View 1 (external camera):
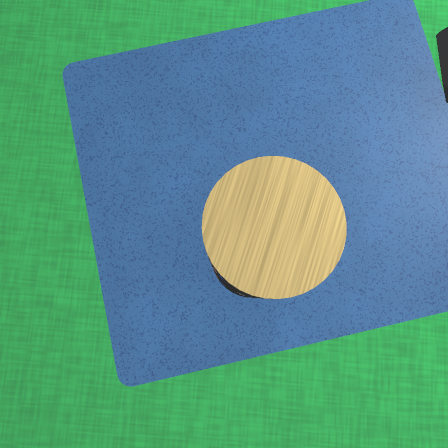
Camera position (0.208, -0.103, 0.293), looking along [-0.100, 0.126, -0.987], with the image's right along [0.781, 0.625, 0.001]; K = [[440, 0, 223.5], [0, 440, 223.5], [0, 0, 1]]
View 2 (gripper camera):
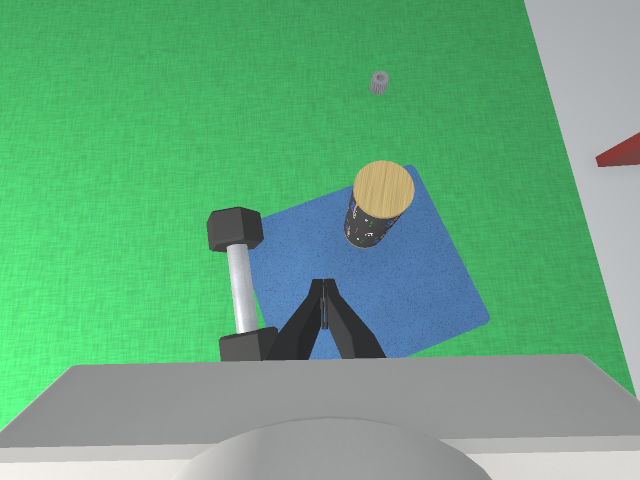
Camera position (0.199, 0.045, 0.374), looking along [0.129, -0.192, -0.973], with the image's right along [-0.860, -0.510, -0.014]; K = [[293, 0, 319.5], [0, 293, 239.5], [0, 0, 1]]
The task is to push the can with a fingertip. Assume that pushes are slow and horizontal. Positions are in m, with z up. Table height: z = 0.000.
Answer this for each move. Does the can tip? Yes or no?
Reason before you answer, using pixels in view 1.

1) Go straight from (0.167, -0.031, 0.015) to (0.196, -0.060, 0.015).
Center of mass: (259, 246)
Path: (242, 169) to (250, 230)
The push is 0.015 m up, and the edge of the base is 0.026 m past the center of mass.
Tipping takes table friction over about 1.7, and most tables have less.
Answer: No
